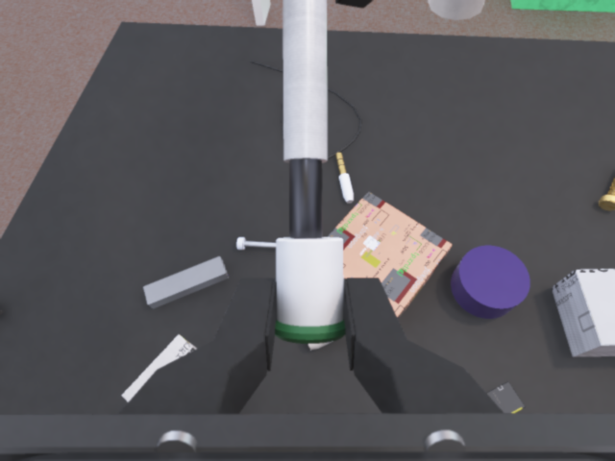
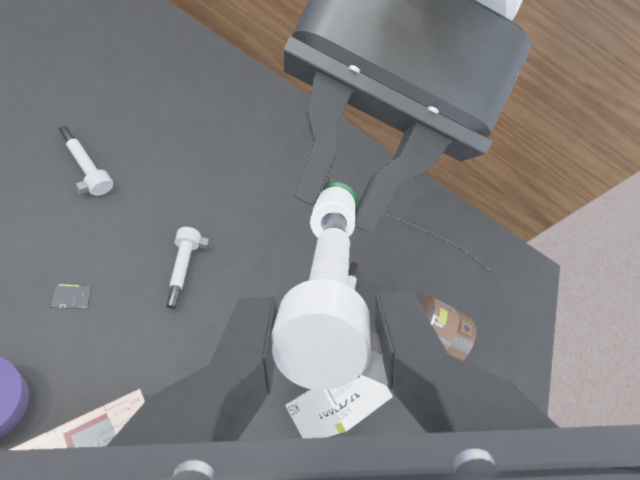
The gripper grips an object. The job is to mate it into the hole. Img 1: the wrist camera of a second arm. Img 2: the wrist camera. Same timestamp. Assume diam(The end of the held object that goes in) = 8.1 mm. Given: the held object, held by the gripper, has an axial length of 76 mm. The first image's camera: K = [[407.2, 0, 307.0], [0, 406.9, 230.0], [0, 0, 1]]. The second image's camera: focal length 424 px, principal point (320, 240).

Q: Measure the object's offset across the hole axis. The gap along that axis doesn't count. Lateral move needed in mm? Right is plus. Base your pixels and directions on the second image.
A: -1 mm
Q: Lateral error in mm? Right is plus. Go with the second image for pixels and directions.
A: 1 mm
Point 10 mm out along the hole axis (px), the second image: (330, 234)
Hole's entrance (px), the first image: (309, 238)
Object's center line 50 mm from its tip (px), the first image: (304, 33)
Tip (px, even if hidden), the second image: (336, 222)
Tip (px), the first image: (305, 238)
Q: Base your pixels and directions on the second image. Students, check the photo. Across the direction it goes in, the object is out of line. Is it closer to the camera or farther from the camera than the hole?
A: Closer
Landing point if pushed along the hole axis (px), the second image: (336, 221)
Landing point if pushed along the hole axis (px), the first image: (305, 238)
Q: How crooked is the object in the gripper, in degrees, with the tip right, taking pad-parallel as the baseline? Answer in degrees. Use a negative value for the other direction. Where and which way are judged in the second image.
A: 5
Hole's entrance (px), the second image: (332, 223)
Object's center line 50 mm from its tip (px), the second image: (327, 290)
